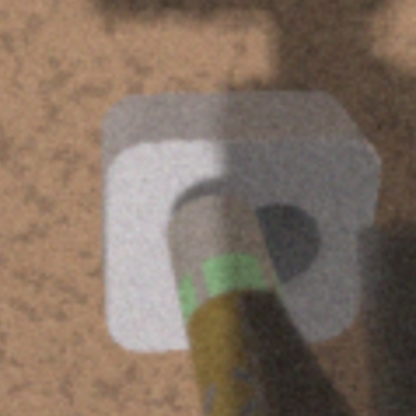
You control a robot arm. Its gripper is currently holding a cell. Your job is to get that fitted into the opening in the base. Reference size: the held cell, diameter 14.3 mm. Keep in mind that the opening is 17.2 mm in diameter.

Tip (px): [210, 226]
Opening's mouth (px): [274, 249]
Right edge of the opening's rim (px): [322, 233]
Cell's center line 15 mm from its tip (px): [231, 303]
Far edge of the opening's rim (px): [287, 287]
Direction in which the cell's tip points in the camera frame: [-0.15, -0.62, 0.77]
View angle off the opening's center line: 38°
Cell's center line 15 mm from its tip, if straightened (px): [228, 286]
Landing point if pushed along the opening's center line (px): [202, 198]
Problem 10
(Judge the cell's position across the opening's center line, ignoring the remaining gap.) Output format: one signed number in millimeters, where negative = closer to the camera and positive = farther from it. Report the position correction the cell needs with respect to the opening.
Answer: 14.7
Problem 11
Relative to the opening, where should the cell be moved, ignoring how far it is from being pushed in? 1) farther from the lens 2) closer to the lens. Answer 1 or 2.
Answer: 1
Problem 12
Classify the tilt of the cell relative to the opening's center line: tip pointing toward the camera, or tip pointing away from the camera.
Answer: Toward
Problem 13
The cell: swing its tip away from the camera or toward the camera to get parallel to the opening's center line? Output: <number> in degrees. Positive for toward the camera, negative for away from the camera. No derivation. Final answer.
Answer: -13
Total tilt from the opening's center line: 13°
